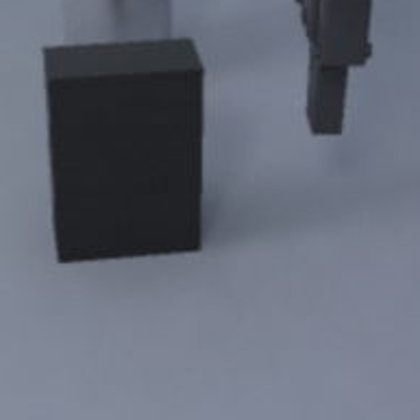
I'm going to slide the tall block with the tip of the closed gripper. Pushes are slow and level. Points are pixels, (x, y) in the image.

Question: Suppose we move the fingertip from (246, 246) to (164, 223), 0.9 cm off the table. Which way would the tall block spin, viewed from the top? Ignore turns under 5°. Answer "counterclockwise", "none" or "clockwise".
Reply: counterclockwise
